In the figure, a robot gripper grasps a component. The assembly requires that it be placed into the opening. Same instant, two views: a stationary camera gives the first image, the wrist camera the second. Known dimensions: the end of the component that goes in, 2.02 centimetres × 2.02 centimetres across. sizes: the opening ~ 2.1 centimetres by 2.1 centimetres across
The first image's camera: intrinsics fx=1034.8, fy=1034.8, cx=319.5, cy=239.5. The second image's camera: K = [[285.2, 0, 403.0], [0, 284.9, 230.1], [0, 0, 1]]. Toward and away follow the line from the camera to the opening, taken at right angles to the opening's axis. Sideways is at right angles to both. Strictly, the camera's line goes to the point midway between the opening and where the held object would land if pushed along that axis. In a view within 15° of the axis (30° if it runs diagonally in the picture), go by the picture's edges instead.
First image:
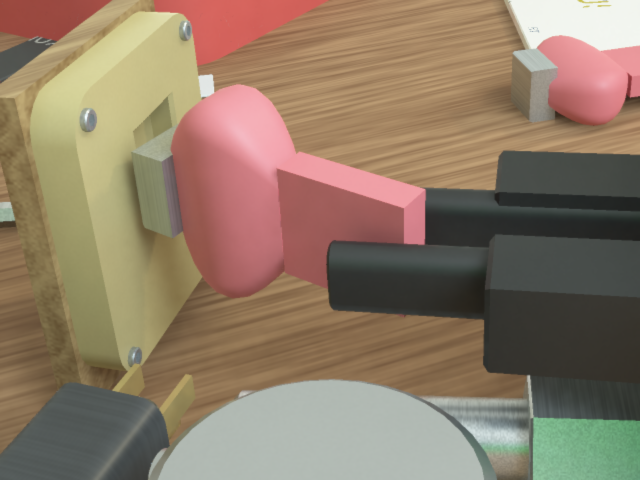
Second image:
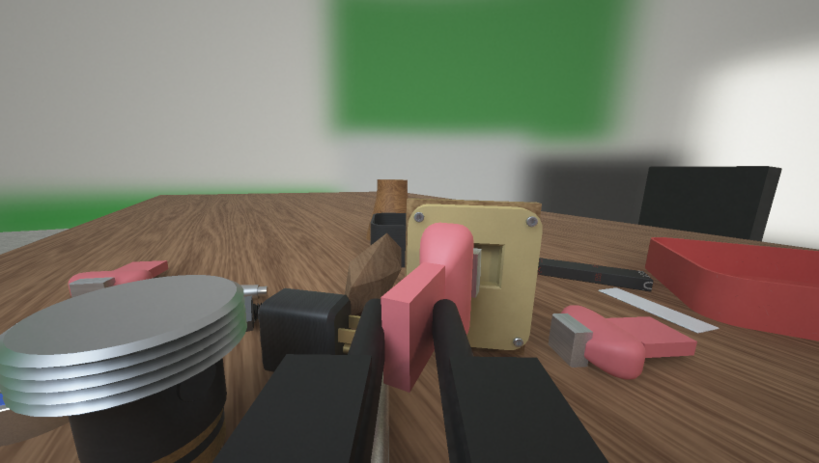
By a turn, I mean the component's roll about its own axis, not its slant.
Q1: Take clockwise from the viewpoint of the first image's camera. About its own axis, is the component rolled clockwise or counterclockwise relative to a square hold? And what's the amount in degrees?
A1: 0°
